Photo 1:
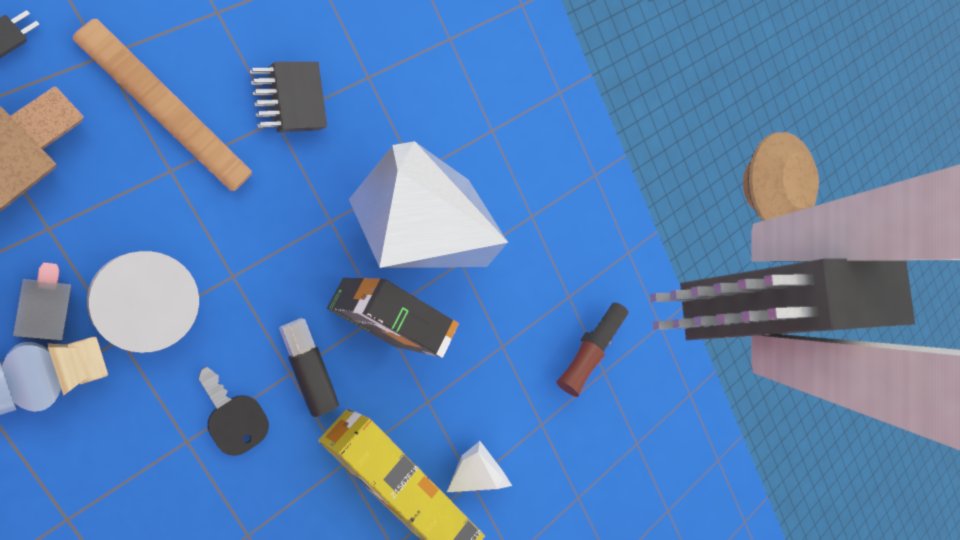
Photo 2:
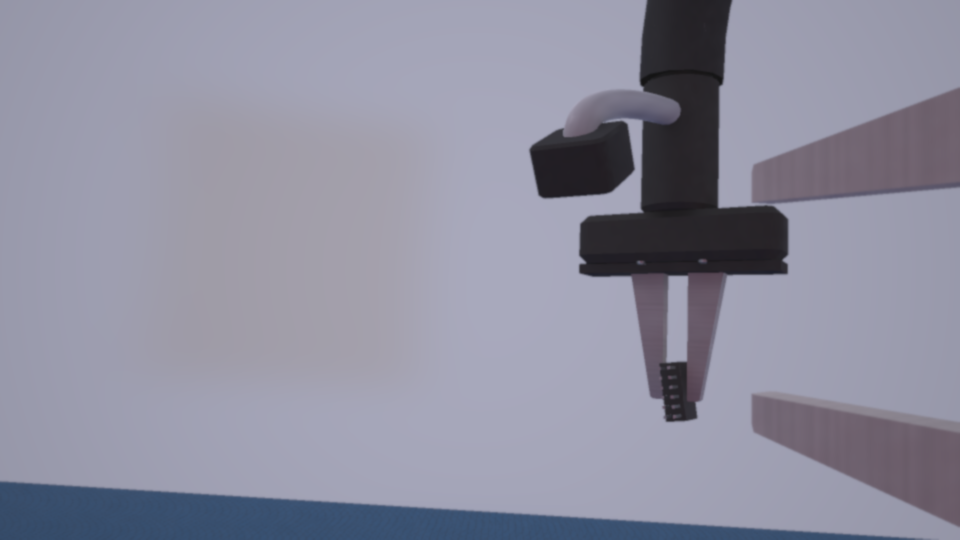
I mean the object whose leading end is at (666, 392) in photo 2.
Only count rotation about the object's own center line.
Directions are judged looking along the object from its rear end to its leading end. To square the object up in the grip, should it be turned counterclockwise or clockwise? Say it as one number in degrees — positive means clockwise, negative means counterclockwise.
-8
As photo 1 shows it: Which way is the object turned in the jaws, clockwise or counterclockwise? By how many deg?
8° counterclockwise
